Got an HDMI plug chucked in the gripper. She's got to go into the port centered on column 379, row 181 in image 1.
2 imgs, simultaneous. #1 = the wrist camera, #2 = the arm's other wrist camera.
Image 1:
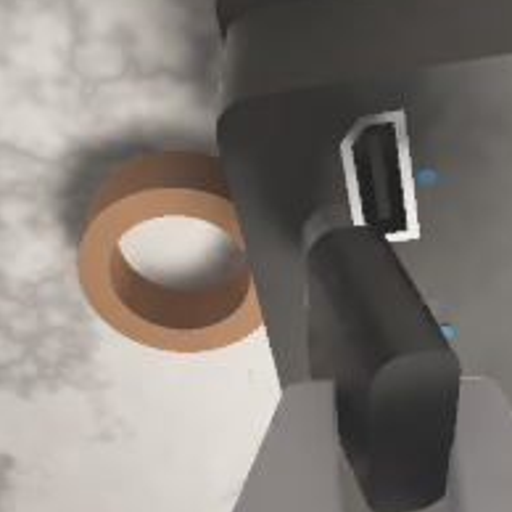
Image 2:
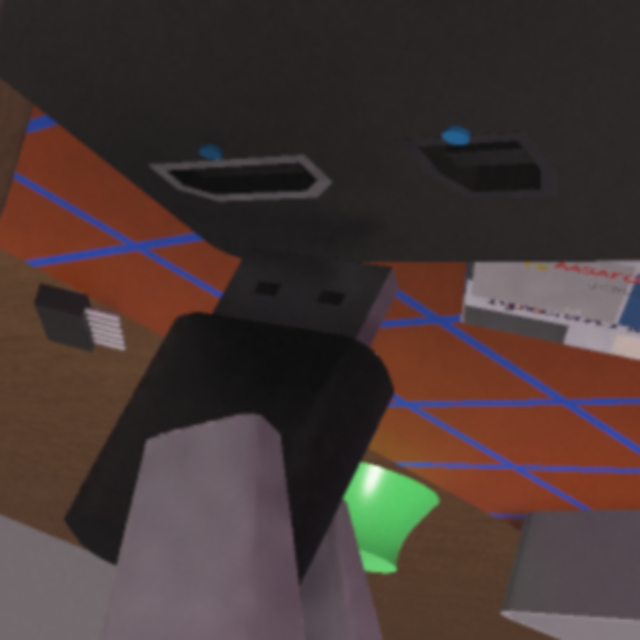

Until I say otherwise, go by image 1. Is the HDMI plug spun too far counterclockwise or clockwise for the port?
Clockwise

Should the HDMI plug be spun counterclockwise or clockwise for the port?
Counterclockwise

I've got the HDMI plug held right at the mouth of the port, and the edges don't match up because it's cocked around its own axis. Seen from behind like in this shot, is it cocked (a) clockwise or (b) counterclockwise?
a

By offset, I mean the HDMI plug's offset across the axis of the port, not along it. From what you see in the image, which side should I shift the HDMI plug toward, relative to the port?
The right

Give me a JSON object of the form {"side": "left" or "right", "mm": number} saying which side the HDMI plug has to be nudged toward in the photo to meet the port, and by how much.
{"side": "right", "mm": 6.8}

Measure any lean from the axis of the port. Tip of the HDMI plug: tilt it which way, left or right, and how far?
16.1° to the right

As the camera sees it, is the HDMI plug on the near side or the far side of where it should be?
the far side

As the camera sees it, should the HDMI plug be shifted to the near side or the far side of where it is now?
the near side

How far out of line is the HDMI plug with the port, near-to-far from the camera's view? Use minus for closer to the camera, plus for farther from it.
+6.4 mm

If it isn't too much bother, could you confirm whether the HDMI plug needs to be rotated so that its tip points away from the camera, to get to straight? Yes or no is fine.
No

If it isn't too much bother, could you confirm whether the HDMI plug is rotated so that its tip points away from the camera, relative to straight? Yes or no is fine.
Yes

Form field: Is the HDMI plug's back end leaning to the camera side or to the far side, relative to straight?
The back end leans 2.5° to the camera side.
